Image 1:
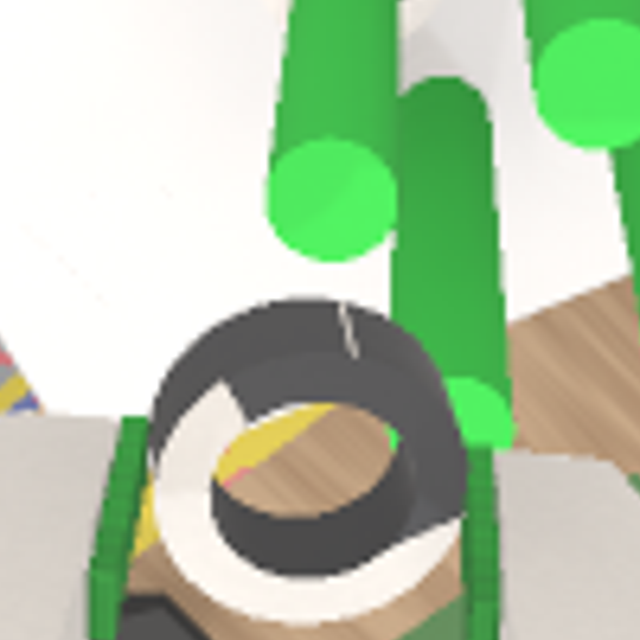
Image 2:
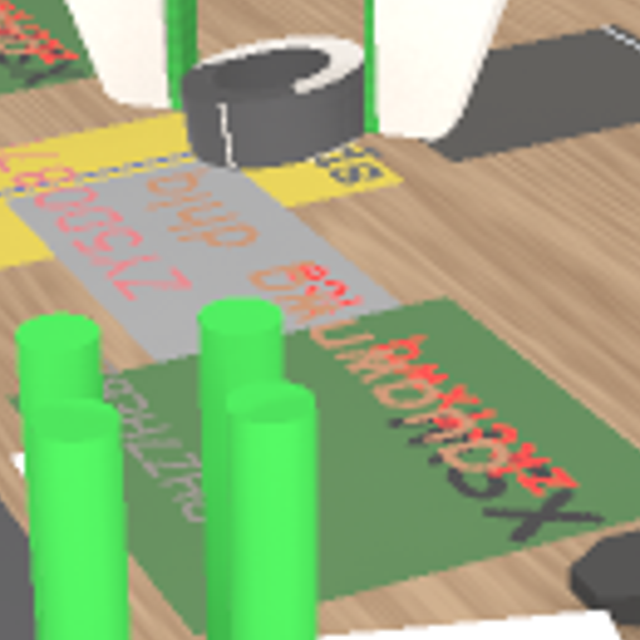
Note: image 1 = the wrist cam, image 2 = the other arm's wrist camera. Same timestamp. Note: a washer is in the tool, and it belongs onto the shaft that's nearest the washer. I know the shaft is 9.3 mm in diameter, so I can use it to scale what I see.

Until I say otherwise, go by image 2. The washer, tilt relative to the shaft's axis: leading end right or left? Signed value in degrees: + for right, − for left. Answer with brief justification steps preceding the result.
Leading end at x=281, y=135
10 mm back along its center line: x=265, y=37
If it were straight, that would be at x=280, y=37
The difference has a component of 14.7 px left
At about 10.52 px/mm, that's 14.7 / 10.52 = 1.4 mm
Its tail end leans asin(1.4 / 10) = 8° that way, so its leading end points right
Final answer: +8
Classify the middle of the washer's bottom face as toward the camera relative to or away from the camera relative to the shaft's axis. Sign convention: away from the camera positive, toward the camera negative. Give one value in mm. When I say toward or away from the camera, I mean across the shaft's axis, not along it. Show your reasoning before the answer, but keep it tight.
Image 2: leading end at x=281, y=135, shaft at x=270, y=402
Image 1: leading end at x=301, y=432, shaft at x=331, y=201
Let g be the gap along the axis, d the offset away from image 2's camera, and s the offset to the right in image 2
s ≈ 1.3 mm
In image 2 it looks 26.1 mm out along the axis: 0.88 g + 0.48 d = 26.1
In image 1 it looks 13.5 mm out along the axis: 0.41 g + 0.85 d + 0.32 s = 13.5
Solving: g = 28.9 mm, d = 1.5 mm
Final answer: +1.5
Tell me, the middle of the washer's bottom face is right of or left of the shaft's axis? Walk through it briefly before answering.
Leading end at x=281, y=135, shaft at x=270, y=402
Gap along the axis ≈ 29.0 mm
Pushed straight on, it lands at x=283, y=395
Its miss has a component of 13.0 px right
Scale that way ≈ 9.73 px/mm
Offset = 13.0 / 9.73 = 1.3 mm
Final answer: right
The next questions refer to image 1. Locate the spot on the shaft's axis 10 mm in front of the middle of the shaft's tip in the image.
x=326, y=265
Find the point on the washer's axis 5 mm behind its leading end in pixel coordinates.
x=310, y=476
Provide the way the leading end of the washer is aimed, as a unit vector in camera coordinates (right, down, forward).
[-0.16, -0.56, 0.81]
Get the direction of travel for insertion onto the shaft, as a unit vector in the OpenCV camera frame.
[-0.01, -0.56, 0.83]
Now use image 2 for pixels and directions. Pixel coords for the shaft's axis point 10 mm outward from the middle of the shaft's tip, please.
x=269, y=315
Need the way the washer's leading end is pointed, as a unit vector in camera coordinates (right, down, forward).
[0.20, 0.88, 0.44]
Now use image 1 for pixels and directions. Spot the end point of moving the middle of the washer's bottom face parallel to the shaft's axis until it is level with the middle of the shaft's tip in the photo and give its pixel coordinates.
x=318, y=223
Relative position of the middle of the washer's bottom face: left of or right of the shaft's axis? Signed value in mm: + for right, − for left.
-0.8
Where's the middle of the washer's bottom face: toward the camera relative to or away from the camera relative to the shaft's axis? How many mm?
away, 1.7 mm
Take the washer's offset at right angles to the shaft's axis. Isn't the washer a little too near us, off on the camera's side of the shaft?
No
